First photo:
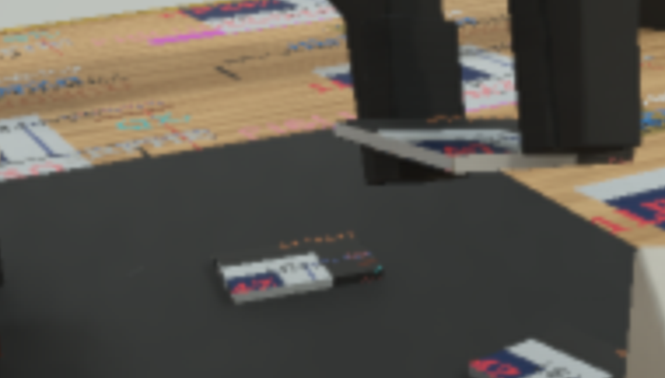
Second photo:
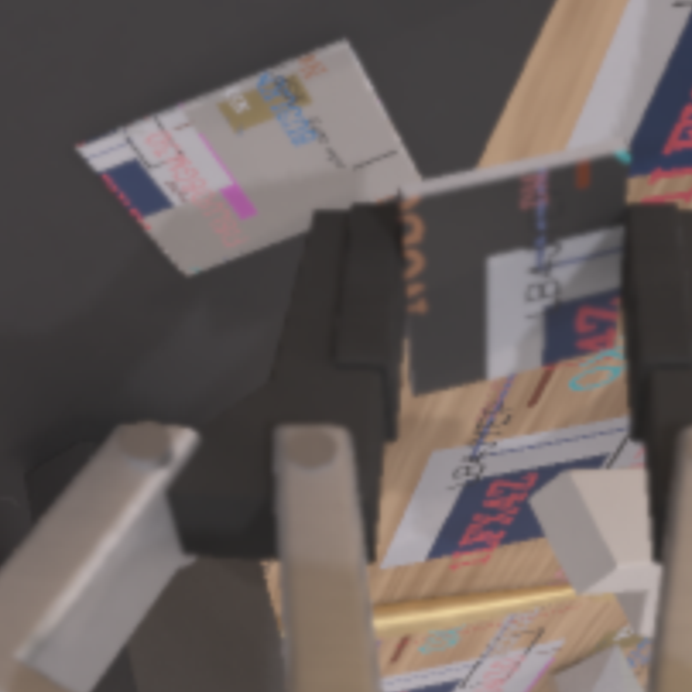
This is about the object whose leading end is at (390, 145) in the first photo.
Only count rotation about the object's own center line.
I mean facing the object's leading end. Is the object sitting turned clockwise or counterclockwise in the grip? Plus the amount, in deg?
18.2° clockwise

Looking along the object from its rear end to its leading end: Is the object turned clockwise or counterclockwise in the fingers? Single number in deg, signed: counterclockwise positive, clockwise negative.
18.2

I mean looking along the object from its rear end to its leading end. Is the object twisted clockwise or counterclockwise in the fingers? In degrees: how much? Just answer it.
18.2° counterclockwise
